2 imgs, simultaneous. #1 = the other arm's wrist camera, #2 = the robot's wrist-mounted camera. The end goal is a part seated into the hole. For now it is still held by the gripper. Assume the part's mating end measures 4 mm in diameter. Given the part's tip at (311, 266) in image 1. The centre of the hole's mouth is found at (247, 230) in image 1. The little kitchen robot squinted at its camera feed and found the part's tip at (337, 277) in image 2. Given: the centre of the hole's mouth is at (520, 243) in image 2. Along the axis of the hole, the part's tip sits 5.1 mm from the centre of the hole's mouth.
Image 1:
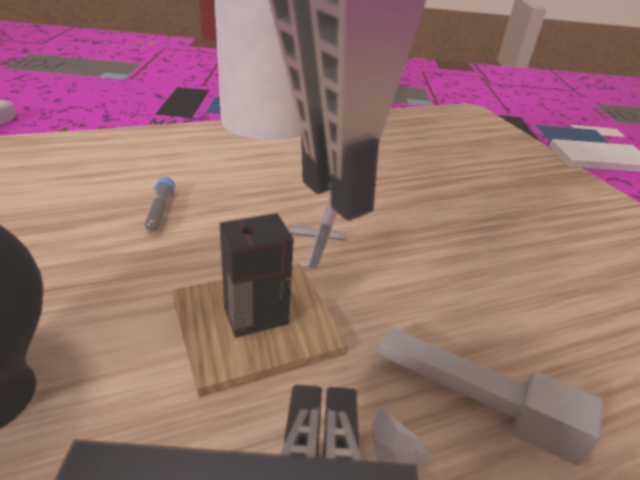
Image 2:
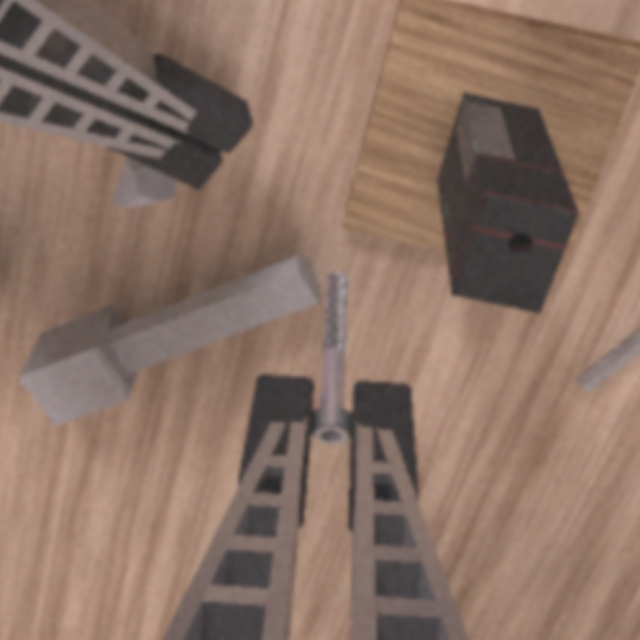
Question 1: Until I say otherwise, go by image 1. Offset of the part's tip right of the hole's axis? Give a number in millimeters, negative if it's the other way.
+22.0
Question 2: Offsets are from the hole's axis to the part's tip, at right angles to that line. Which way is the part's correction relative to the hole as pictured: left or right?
Left
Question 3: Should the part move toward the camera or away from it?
away
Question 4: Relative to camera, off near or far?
Near
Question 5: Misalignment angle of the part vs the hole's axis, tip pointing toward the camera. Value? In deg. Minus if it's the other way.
+9
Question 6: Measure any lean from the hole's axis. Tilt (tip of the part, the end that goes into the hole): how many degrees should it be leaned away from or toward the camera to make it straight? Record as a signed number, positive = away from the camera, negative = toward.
9°
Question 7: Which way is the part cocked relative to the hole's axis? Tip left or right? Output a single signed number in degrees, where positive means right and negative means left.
-13
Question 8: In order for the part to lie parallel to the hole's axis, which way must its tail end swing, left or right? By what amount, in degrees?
13° left
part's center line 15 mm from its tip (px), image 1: (326, 225)
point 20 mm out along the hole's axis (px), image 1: (247, 182)
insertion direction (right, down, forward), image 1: [-0.08, 0.80, 0.59]
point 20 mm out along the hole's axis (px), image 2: (537, 312)
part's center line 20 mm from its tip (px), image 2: (333, 374)
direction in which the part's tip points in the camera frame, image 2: [0.04, -0.64, 0.77]
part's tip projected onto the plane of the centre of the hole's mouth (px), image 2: (338, 261)
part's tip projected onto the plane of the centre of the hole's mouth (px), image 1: (310, 278)
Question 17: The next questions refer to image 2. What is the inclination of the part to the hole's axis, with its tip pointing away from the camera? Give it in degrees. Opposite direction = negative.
-16
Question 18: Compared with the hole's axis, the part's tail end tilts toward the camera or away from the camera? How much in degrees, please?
16° away
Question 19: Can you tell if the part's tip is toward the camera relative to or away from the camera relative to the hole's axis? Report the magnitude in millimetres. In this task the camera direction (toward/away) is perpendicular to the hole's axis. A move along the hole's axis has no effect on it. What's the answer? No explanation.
0.9 mm away
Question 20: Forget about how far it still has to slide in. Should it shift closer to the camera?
Yes
